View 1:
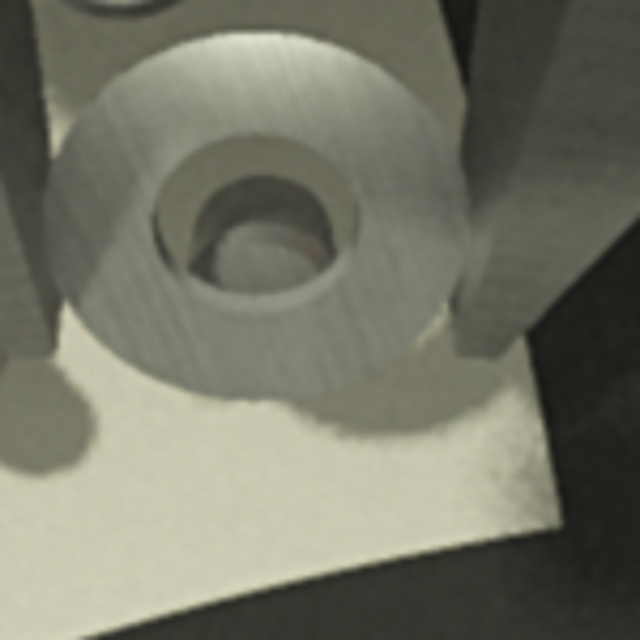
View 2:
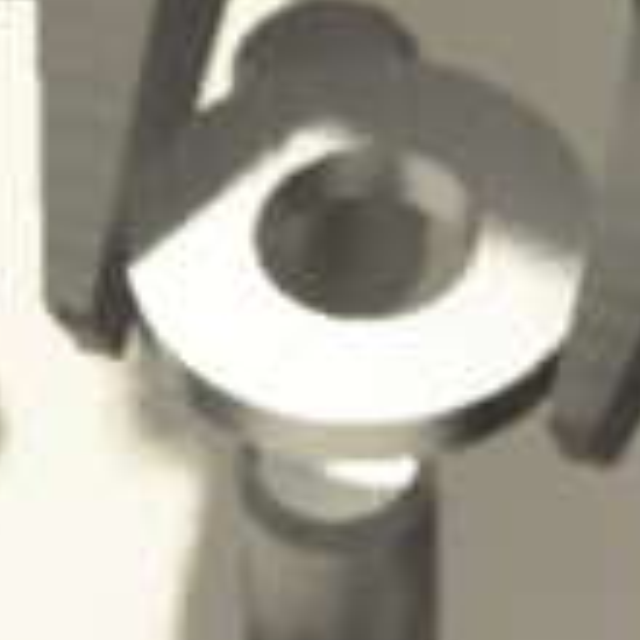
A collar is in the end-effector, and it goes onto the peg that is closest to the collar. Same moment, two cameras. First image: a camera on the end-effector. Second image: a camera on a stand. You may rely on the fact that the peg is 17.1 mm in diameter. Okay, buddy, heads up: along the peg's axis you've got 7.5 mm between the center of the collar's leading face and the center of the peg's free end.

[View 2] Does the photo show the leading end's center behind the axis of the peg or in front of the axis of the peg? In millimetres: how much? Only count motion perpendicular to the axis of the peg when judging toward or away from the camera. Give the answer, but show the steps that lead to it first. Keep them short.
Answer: View 2: leading end at [366, 283], peg at [335, 456]
View 1: leading end at [256, 211], peg at [264, 298]
Let g be the gap along the axis, d the offset away from view 2's camera, and s the offset to the right in view 2
s ≈ 3.1 mm
In view 2 it looks 14.2 mm out along the axis: 0.6 g + 0.8 d = 14.2
In view 1 it looks -9.4 mm out along the axis: 0.32 g - 0.9 d - 0.28 s = -9.4
Solving: g = 7.5 mm, d = 12.1 mm
So: Behind, 12.1 mm
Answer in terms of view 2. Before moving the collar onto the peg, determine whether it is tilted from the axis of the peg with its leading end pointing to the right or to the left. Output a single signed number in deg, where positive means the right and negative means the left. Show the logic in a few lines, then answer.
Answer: Leading end at [366, 283]
10 mm back along its center line: [364, 203]
If it were straight, that would be at [363, 207]
The difference has a component of 0.9 px to the right
At about 12.18 px/mm, that's 0.9 / 12.18 = 0.1 mm
Its back end leans asin(0.1 / 10) = 1° that way, so its leading end points to the left
So: -1
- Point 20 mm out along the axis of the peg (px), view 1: [264, 362]
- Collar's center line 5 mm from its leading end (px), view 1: [255, 221]
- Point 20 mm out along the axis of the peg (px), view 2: [329, 306]
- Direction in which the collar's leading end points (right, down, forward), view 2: [0.03, 0.51, 0.86]
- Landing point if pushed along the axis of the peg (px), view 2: [367, 339]
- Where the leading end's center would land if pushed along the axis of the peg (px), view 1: [256, 194]
